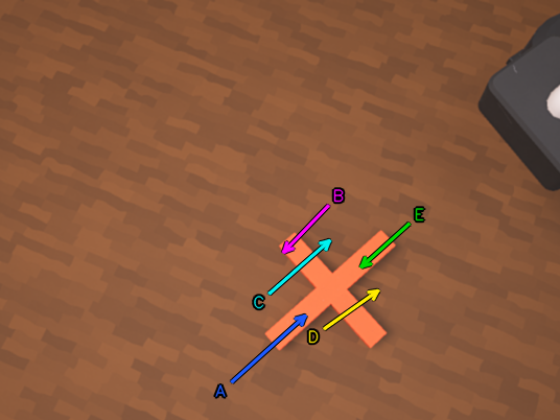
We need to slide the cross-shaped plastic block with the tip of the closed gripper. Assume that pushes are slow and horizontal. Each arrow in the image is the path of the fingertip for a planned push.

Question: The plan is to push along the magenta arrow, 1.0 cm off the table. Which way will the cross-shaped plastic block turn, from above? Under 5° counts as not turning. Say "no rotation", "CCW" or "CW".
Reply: CCW
